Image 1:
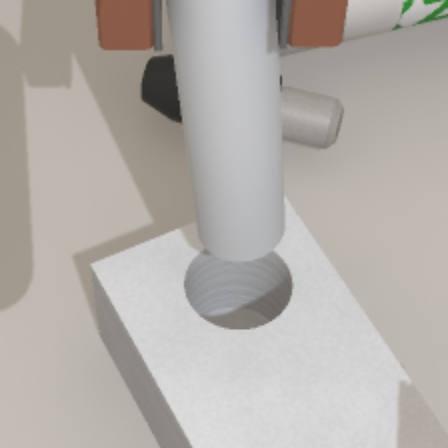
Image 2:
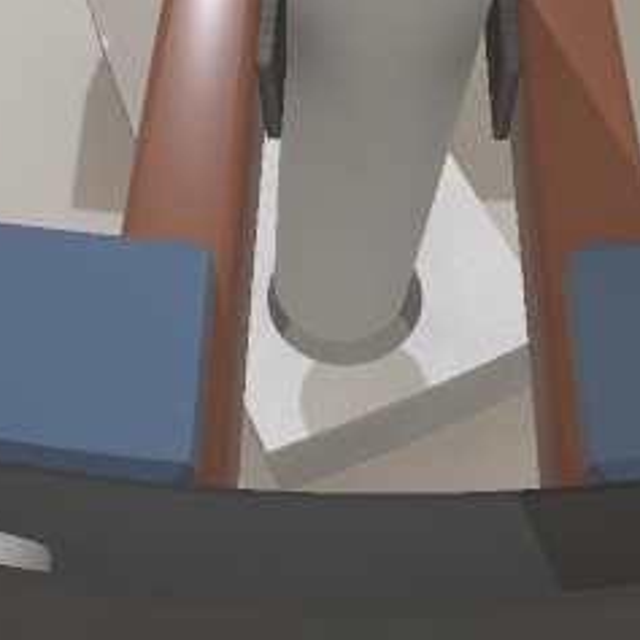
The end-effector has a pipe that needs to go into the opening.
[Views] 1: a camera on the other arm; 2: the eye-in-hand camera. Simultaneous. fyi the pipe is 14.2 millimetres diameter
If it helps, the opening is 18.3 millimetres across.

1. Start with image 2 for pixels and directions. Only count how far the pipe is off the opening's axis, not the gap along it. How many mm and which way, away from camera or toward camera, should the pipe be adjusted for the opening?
3.2 mm away from the camera.
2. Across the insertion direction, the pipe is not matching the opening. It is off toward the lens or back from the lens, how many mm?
Toward the lens, 3.2 mm.
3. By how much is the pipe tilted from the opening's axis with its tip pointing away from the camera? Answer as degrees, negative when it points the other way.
1
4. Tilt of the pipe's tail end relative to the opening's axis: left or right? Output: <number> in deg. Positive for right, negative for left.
5
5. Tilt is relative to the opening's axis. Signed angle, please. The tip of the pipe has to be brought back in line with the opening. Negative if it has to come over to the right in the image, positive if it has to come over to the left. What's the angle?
-5°
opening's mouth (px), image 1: (238, 283)
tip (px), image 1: (241, 226)
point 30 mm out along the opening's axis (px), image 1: (245, 166)
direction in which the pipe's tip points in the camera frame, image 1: [0.09, 0.51, 0.85]
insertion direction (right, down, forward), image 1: [0.00, 0.51, 0.86]
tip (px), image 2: (340, 282)
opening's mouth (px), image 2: (344, 296)
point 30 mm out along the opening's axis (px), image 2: (337, 177)
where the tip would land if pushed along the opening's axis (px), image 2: (343, 320)
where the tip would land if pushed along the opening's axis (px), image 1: (238, 268)
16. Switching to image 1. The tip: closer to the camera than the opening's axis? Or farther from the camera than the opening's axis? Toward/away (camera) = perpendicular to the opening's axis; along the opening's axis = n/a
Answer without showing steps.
farther
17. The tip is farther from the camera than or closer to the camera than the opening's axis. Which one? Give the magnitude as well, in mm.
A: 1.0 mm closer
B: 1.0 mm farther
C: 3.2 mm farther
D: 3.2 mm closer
C
